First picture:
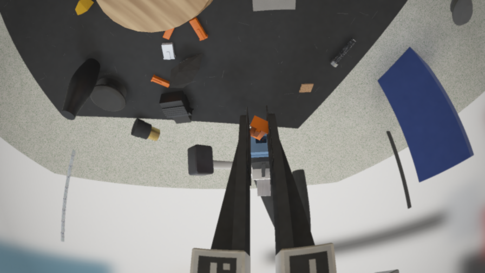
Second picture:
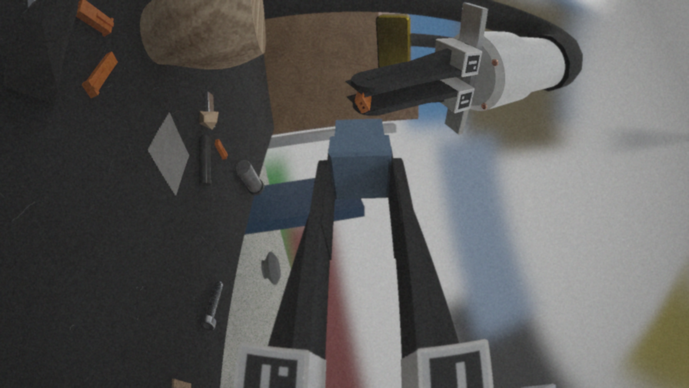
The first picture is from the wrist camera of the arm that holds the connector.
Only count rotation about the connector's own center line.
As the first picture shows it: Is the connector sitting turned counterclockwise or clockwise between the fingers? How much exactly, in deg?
clockwise, 27°

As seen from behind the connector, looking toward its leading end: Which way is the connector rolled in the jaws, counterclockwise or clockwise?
clockwise

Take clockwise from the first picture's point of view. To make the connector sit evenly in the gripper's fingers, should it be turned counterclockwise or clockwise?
counterclockwise

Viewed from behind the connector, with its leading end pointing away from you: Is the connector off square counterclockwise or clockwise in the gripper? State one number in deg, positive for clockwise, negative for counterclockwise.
27
